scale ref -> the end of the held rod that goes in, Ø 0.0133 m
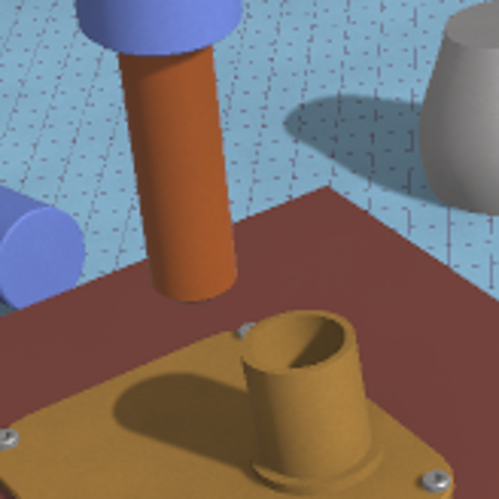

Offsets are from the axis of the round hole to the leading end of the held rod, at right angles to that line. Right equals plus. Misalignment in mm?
-14.2 mm

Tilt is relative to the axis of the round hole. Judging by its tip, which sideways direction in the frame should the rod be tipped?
Right

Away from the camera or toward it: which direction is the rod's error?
Toward the camera.

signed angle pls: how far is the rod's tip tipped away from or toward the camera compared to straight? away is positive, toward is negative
+4.8°
